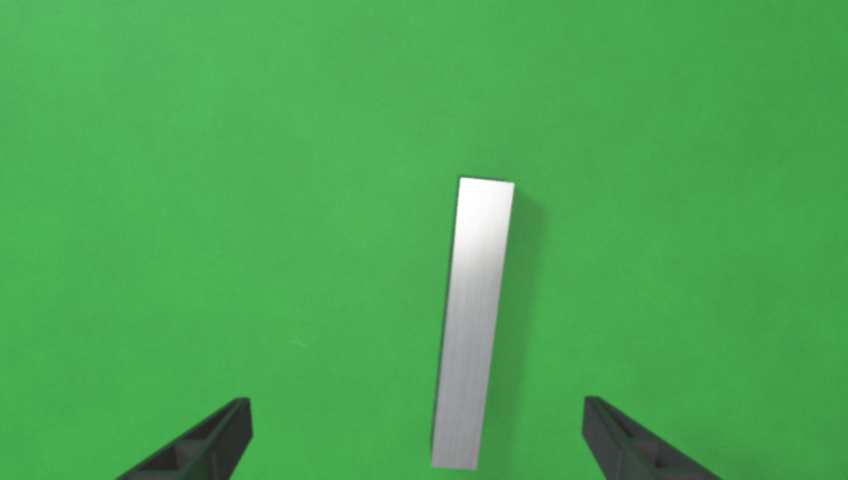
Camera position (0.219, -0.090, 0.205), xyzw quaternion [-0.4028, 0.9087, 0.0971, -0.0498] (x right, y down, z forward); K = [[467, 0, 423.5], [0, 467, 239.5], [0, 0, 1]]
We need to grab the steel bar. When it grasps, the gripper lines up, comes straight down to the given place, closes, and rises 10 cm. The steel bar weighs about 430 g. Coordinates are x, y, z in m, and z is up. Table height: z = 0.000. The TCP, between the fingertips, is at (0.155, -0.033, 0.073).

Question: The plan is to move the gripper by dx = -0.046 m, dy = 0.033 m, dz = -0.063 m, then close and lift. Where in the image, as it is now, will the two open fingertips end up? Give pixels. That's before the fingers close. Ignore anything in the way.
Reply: (321, 443) and (541, 442)

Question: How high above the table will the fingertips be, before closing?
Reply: 0.010 m

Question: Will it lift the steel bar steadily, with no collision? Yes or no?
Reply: No
